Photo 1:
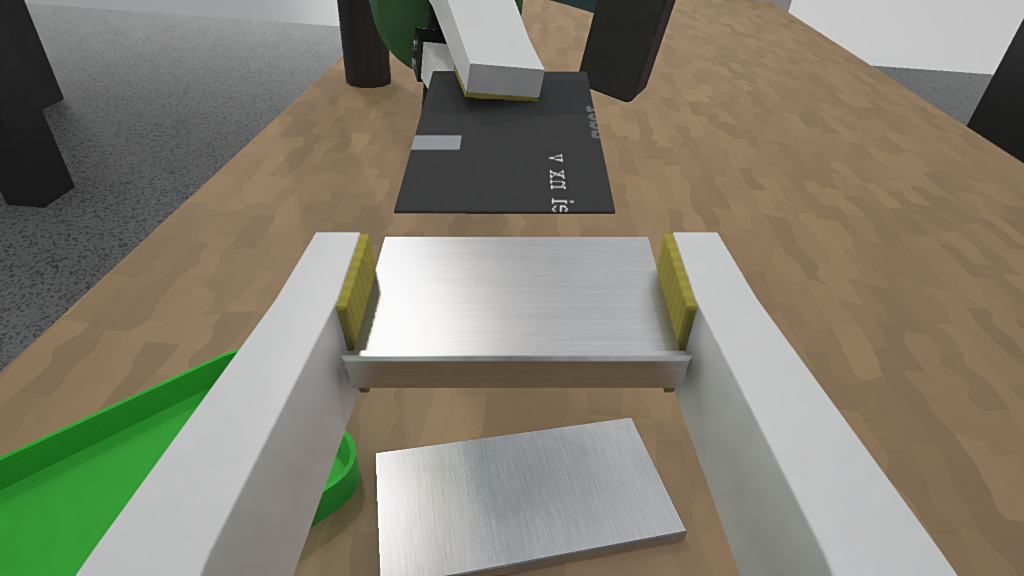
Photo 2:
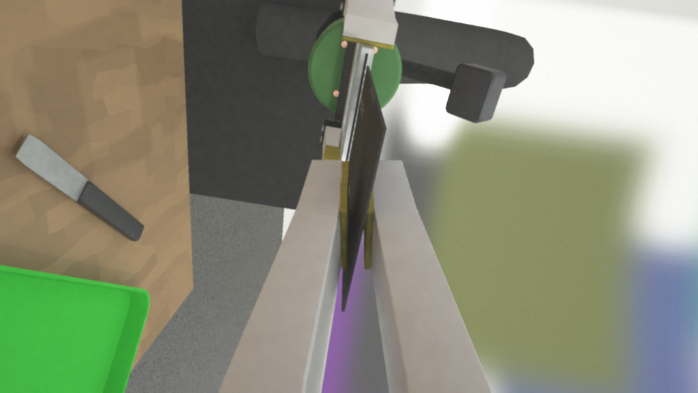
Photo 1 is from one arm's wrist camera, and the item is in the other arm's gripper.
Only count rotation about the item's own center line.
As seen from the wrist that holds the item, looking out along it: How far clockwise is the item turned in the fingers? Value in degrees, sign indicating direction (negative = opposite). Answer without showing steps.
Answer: 10
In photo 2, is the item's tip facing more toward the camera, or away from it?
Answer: away
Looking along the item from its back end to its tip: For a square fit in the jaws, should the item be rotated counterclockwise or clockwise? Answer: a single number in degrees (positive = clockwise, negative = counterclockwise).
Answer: -10
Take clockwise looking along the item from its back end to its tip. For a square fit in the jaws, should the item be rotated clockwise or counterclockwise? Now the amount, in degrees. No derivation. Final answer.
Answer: 10° counterclockwise
